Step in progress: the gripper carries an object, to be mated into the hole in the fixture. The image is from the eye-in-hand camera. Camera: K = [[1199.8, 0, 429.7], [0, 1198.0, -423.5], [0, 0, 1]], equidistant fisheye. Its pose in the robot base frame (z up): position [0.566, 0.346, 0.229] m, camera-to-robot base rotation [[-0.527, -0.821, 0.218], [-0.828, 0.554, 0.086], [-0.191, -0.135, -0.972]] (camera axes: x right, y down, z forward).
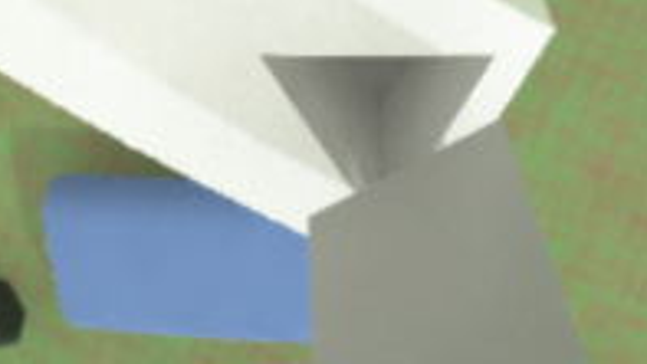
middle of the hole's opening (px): (378, 116)
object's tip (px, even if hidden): (433, 208)
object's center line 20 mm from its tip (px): (450, 291)
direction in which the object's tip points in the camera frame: [-0.10, -0.04, 0.99]
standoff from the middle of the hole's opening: 11 mm
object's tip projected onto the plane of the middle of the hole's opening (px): (430, 172)
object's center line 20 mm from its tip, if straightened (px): (440, 286)
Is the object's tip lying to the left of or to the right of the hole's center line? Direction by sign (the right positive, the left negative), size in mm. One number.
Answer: 7
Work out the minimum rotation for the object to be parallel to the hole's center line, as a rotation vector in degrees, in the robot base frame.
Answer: [-2, 4, 0]
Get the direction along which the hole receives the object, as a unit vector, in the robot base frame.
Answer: [0.24, 0.12, -0.96]
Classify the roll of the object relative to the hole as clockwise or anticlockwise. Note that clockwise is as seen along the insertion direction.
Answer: anticlockwise
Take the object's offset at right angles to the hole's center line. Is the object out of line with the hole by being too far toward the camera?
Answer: No
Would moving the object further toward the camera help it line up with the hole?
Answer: Yes
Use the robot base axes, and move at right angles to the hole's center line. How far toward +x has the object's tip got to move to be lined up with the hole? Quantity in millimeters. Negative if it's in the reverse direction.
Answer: 11
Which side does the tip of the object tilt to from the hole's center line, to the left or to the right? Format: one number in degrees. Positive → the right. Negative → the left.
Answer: -4
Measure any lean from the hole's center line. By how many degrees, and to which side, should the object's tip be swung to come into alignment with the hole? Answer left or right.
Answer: 4 degrees, right
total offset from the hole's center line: 12 mm
